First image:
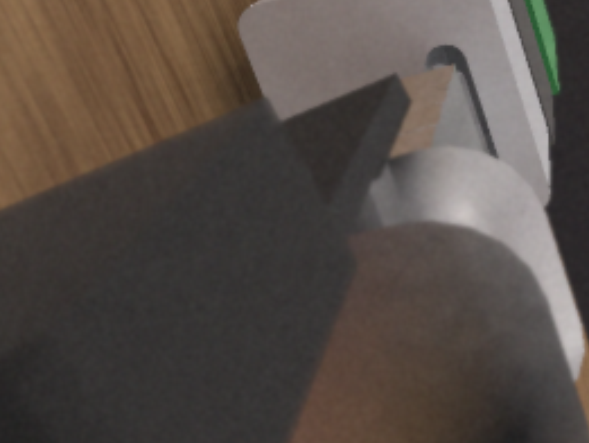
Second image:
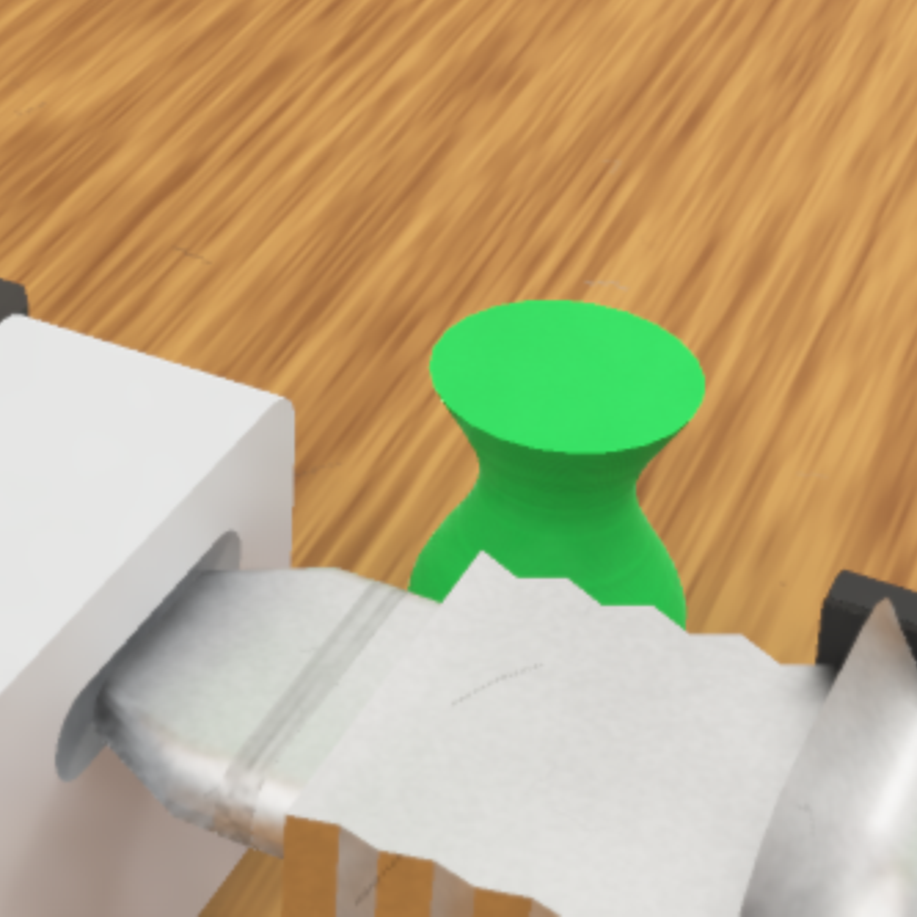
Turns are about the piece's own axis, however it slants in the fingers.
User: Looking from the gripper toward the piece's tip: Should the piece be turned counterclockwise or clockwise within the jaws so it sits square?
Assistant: counterclockwise
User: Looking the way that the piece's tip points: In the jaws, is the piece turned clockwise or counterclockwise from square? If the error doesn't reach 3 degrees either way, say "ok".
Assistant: clockwise
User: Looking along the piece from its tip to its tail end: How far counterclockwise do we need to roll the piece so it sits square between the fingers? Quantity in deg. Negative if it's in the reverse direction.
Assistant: -7.3
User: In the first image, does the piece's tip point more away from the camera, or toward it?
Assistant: away
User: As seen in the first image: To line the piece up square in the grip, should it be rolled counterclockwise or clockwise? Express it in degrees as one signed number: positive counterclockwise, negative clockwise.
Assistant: 7.3
